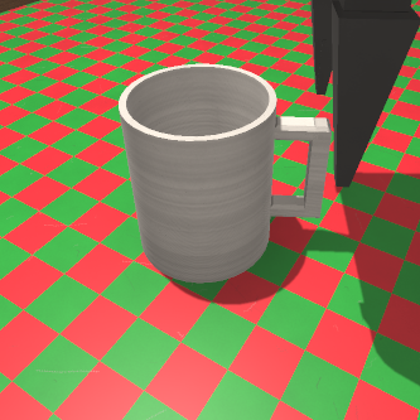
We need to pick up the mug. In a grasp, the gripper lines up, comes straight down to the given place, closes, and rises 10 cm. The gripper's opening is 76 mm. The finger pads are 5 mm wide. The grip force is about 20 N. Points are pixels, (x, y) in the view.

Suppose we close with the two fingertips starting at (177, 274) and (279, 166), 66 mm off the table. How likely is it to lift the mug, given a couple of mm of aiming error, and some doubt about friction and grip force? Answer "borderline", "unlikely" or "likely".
unlikely
